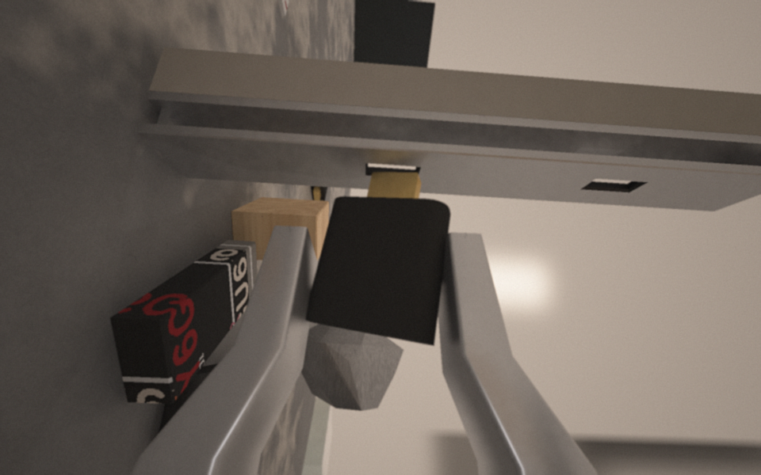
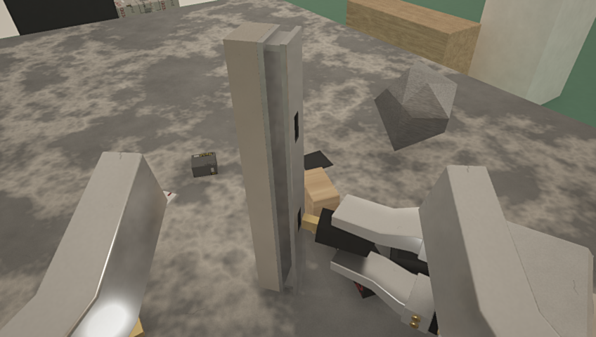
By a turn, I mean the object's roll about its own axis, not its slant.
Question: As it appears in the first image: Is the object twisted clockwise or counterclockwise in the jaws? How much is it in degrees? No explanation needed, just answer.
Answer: 19° counterclockwise
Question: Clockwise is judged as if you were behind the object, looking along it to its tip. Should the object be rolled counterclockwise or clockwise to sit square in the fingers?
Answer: Clockwise
